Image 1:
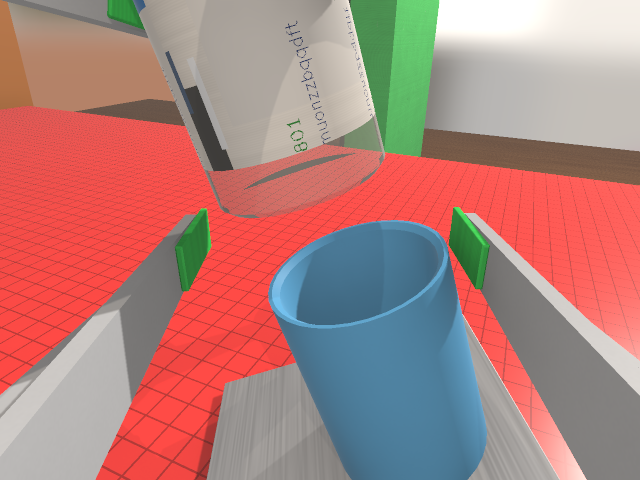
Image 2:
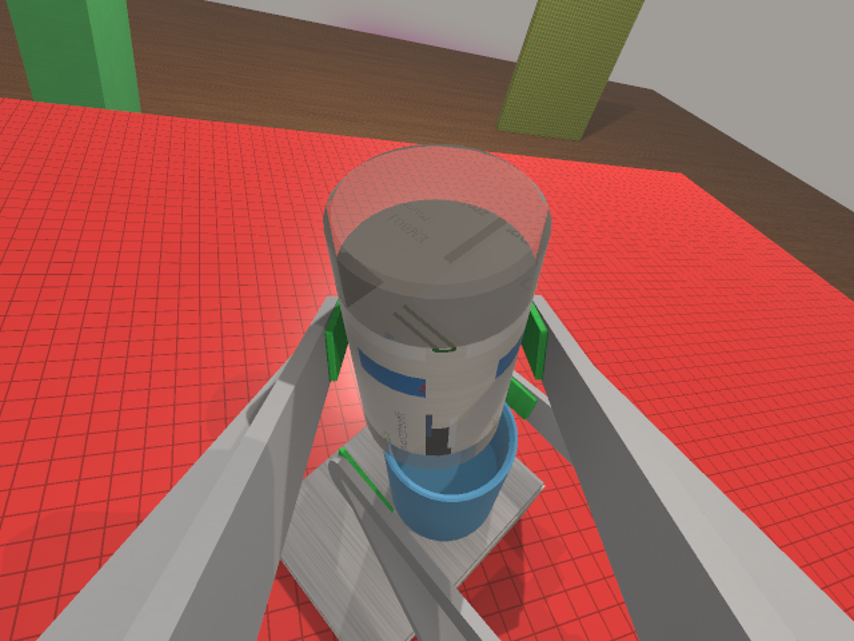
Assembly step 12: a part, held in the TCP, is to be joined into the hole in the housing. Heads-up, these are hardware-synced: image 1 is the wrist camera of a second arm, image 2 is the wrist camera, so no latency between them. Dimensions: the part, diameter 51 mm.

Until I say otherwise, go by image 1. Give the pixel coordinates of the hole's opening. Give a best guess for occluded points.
(354,265)
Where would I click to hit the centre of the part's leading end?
(303,182)
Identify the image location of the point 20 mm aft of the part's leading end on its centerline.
(281,116)
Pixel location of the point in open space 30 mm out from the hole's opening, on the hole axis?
(326,180)
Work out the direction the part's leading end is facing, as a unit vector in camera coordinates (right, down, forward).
[0.28, 0.87, 0.40]
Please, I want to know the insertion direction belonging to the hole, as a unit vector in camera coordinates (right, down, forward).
[0.30, 0.85, 0.43]
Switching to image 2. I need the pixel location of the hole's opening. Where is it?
(449,431)
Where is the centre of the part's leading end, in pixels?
(432,405)
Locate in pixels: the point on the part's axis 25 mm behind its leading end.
(433,370)
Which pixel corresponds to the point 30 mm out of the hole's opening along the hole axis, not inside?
(453,401)
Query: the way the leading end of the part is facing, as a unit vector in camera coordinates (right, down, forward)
[0.00, 0.60, 0.80]
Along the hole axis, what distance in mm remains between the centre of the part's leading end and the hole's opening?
30.4 mm
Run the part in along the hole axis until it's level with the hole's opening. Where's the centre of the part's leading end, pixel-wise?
(431,435)
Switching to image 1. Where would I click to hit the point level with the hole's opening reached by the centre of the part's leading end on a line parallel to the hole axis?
(332,265)
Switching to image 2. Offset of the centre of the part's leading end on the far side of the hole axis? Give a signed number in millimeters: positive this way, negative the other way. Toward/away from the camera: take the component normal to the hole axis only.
-2.4
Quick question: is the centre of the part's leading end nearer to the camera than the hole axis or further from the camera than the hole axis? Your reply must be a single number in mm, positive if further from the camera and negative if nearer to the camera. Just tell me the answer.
-2.4
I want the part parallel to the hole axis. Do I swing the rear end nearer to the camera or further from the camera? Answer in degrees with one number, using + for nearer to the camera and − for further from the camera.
2.3
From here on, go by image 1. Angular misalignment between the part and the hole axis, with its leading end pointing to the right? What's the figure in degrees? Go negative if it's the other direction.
-1.5
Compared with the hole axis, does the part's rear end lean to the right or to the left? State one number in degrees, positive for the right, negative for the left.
1.5
